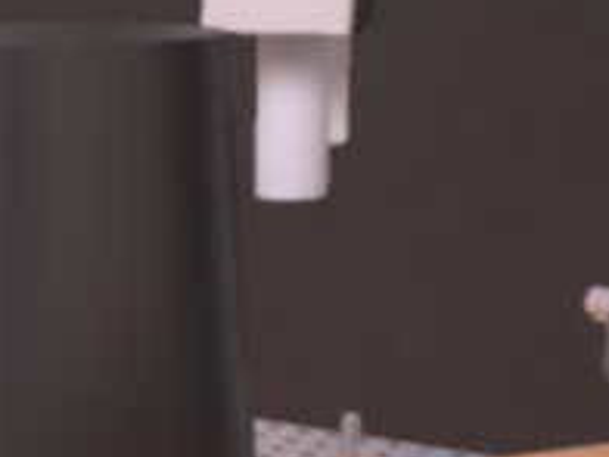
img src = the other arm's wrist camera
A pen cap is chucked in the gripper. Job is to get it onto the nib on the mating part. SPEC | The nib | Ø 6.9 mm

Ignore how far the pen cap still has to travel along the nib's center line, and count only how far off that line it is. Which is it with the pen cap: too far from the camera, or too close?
Too far from the camera, 6 mm.
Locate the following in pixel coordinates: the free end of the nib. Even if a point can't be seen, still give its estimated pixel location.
(350, 415)
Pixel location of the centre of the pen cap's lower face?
(291, 195)
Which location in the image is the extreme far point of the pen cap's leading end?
(292, 189)
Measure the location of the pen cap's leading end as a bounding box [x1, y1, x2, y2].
[255, 189, 326, 200]
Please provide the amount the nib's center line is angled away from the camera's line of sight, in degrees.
73
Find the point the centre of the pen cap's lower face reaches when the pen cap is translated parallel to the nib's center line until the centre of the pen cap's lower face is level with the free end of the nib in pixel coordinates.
(279, 400)
